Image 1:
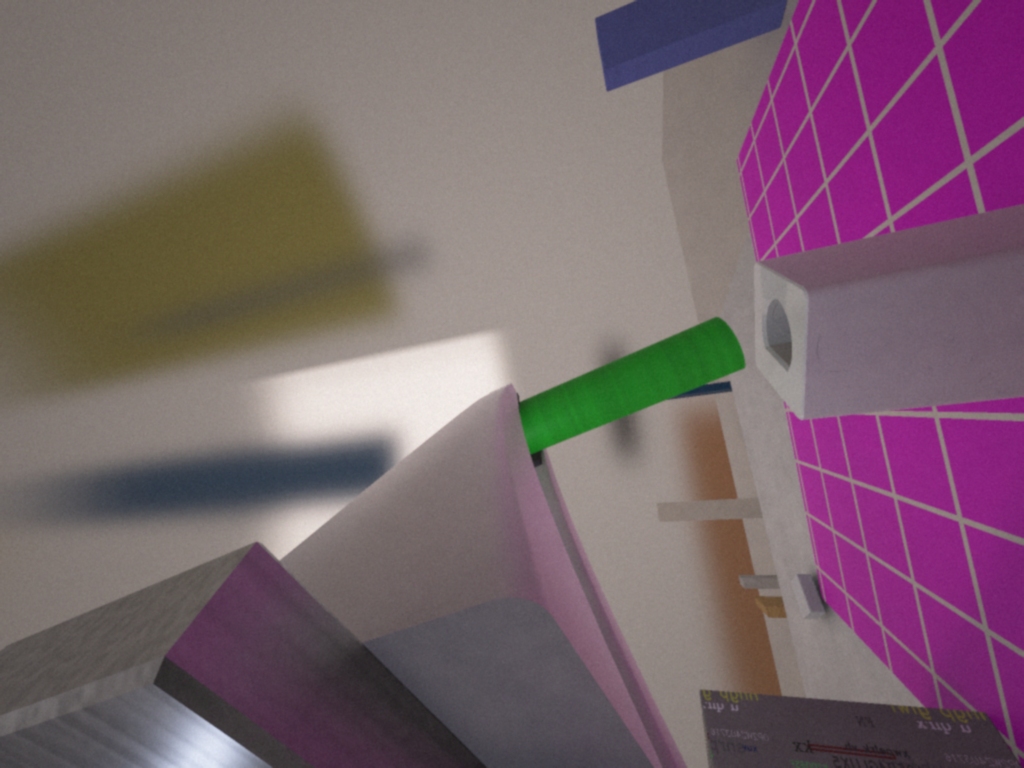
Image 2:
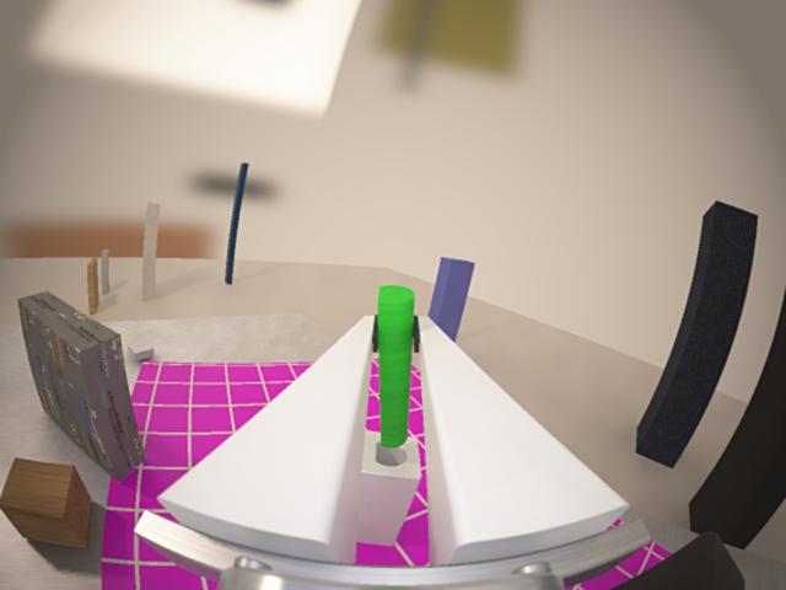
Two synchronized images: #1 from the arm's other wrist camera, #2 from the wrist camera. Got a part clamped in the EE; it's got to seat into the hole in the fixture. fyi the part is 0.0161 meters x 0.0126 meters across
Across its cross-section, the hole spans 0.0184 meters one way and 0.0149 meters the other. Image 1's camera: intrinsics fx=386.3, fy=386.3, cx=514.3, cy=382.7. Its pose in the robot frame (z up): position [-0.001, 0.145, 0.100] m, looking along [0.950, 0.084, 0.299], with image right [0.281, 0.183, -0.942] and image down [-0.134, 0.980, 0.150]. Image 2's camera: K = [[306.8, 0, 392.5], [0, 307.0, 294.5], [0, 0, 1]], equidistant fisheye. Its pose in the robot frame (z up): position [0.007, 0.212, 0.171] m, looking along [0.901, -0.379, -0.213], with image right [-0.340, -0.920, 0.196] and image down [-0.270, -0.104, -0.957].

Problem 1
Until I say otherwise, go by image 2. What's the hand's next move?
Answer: Swing the part's back end 9° right and 13° to the far side, pivoting on its tip. Shift the part 0.9 mm right and 1.0 mm to the near side. Then slide it straight in.
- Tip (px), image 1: (727, 344)
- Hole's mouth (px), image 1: (775, 336)
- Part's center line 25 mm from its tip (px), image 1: (637, 382)
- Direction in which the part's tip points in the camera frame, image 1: [0.90, -0.40, -0.19]
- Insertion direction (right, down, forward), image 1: [0.94, -0.15, -0.30]
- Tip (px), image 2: (391, 435)
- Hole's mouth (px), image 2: (388, 452)
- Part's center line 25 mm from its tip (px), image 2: (391, 399)
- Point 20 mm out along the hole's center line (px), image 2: (396, 422)
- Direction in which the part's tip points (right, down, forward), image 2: [-0.01, 0.91, 0.41]
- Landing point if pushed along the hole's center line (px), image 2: (387, 451)
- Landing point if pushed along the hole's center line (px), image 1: (773, 337)
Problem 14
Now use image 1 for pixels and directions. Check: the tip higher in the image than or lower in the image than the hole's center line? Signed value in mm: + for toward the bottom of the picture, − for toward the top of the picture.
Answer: 0.2
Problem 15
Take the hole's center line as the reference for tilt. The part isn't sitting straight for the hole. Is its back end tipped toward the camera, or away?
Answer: Toward
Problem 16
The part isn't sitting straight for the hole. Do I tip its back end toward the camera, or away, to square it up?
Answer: Away
